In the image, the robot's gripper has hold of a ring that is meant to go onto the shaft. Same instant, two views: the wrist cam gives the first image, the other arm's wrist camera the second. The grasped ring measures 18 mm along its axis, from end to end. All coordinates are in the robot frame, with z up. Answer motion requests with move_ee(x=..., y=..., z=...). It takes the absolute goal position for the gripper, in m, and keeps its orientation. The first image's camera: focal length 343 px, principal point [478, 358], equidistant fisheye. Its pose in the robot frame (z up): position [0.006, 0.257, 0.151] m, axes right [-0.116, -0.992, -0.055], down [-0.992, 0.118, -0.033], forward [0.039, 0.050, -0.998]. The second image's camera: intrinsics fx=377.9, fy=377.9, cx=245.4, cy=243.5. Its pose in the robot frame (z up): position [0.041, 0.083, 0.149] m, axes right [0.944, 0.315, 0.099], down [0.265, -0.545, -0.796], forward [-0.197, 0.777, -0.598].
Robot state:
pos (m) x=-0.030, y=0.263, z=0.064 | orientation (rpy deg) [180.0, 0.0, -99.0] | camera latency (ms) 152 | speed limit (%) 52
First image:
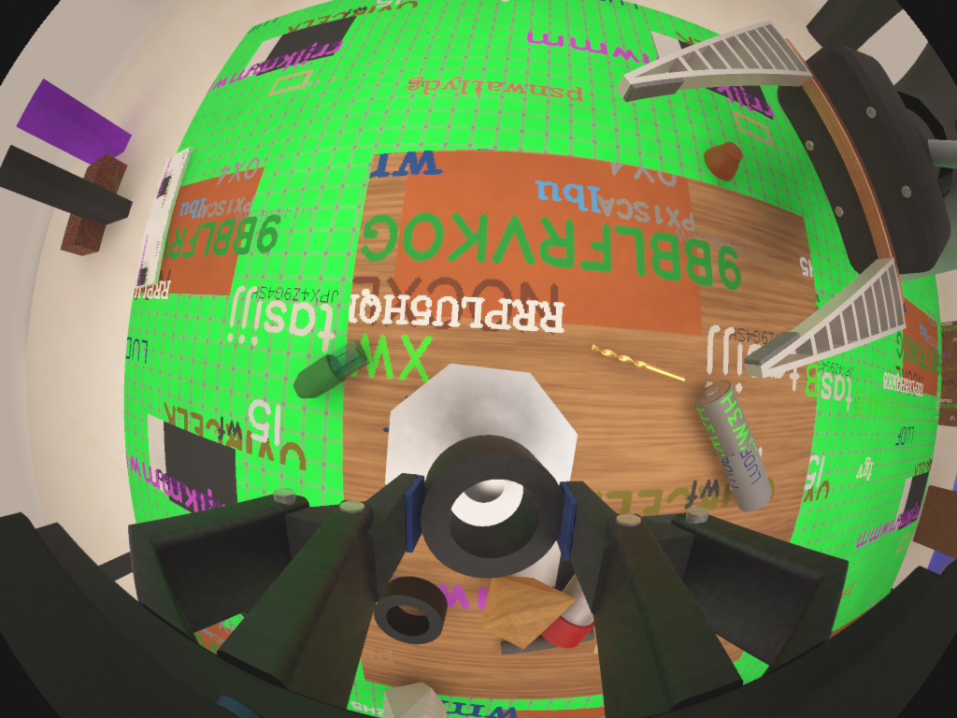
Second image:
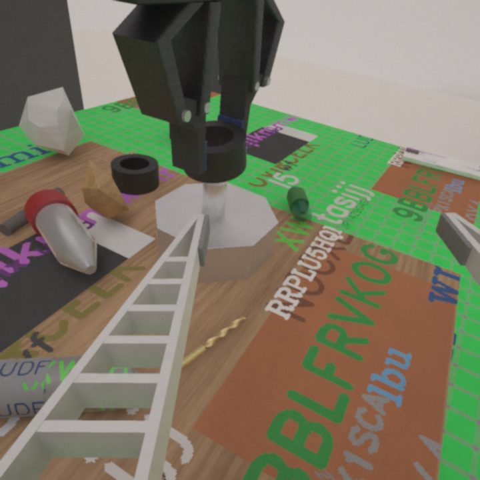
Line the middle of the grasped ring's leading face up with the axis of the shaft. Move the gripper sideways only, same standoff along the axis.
move_ee(x=-0.030, y=0.264, z=0.064)
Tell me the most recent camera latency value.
152 ms
